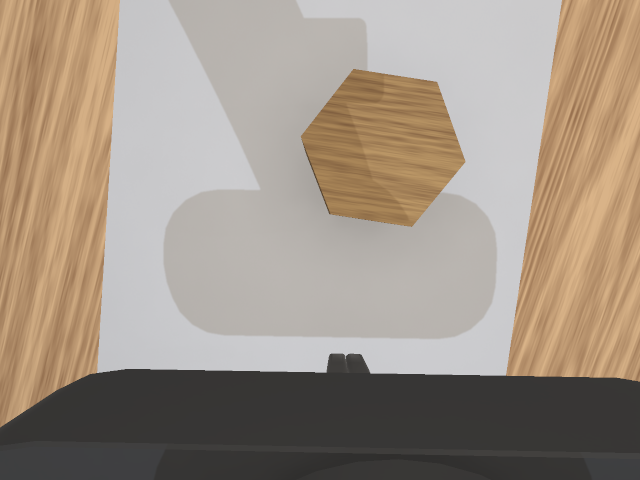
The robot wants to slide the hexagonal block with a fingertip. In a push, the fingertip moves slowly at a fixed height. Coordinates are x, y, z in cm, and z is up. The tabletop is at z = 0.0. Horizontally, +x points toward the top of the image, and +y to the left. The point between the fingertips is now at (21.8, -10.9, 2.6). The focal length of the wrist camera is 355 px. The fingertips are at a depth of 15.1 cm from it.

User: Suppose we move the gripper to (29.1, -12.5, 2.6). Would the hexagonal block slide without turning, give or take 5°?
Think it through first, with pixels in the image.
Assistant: The push goes from (345, 360) to (386, 186).
In the image, it goes mostly up.
The center of mass is at (375, 157). Projected to the push's height, it's at (378, 154).
The push's line passes right of the center of mass.
Pushing up, right of the center of mass, turns it counterclockwise.
Answer: No

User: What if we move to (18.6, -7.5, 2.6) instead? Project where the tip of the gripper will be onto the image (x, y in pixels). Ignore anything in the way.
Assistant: (266, 431)

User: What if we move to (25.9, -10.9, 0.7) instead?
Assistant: (343, 259)

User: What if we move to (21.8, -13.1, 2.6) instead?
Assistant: (397, 360)
